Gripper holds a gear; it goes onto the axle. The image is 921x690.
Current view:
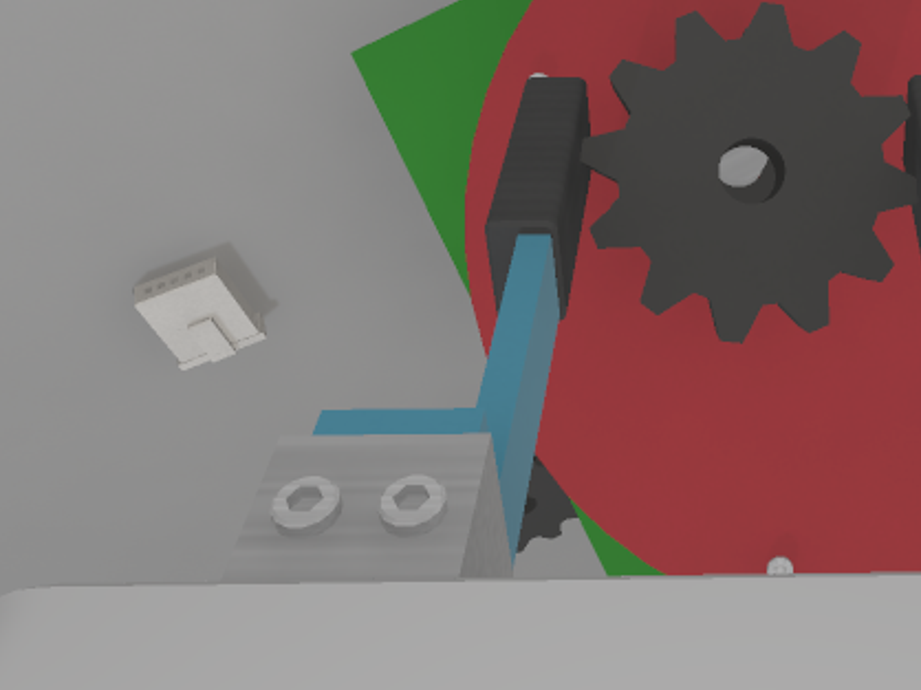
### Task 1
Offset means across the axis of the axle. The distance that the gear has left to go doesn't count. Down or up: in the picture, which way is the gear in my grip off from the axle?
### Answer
down
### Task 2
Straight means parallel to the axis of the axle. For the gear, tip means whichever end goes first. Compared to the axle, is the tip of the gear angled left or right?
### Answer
Left.
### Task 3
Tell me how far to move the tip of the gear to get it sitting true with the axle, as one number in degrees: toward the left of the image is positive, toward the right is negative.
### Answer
-2°
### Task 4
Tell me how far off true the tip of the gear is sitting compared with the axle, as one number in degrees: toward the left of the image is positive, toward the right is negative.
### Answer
2°
